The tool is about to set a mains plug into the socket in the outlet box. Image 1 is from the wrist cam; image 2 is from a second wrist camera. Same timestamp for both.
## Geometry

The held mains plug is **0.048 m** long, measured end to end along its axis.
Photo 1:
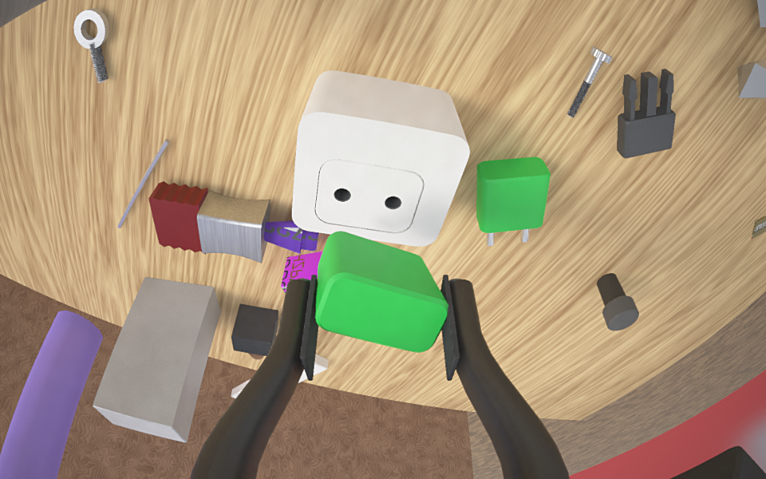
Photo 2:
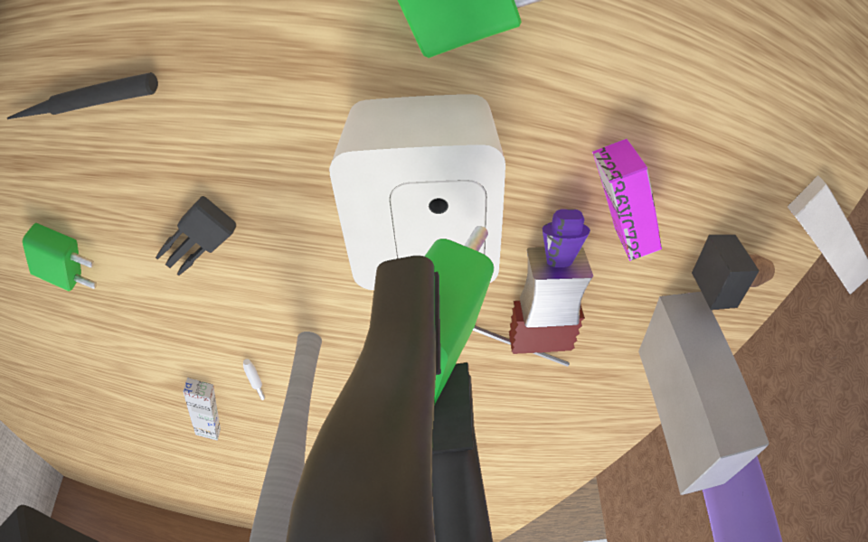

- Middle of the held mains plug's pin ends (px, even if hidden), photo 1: (367, 248)
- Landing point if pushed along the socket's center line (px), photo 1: (368, 220)
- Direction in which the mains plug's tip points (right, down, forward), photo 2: [0.41, -0.61, 0.68]
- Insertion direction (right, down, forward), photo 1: [0.01, -0.69, 0.73]
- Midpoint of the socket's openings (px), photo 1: (367, 198)
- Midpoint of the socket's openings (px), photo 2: (439, 229)
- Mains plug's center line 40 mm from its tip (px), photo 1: (380, 303)
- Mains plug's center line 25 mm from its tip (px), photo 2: (441, 310)
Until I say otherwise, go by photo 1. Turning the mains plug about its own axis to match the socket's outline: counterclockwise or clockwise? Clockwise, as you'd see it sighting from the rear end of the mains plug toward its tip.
Counterclockwise
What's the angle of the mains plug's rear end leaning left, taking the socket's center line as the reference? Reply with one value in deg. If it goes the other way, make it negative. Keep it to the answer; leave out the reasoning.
-6
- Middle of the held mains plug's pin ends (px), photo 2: (474, 254)
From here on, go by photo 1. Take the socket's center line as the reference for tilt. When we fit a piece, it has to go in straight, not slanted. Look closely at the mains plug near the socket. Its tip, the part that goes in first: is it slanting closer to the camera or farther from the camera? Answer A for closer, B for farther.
B
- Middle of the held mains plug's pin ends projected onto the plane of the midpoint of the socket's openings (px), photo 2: (471, 223)
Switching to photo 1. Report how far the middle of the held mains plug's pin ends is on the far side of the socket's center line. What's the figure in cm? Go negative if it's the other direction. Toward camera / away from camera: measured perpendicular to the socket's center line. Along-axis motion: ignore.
1.1
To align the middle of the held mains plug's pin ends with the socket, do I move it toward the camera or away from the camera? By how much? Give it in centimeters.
Toward, 1.1 cm
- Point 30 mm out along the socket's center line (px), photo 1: (365, 258)
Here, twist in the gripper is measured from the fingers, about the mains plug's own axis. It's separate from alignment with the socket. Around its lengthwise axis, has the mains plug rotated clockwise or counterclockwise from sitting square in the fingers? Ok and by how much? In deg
Clockwise, 21°
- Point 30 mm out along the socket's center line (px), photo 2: (441, 297)
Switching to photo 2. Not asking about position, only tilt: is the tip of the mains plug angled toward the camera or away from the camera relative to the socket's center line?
Away
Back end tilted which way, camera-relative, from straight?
Toward the camera.
